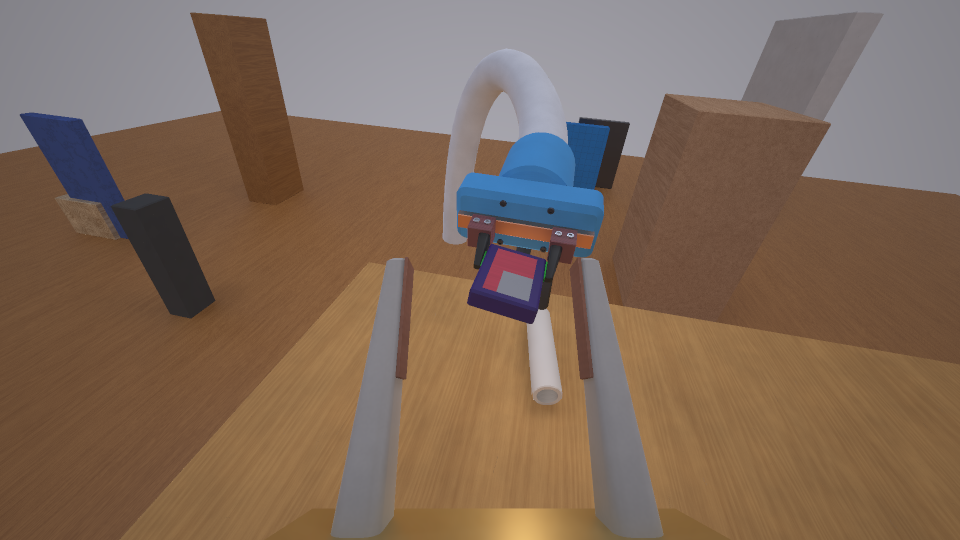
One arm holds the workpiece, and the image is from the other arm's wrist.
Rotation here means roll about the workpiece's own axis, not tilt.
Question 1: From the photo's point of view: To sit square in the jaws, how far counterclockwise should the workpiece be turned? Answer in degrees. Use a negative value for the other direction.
7
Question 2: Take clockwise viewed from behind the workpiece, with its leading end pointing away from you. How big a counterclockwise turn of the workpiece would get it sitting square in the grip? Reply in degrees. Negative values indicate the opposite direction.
-7
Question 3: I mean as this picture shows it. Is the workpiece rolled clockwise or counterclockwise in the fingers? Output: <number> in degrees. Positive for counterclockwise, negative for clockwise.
-7
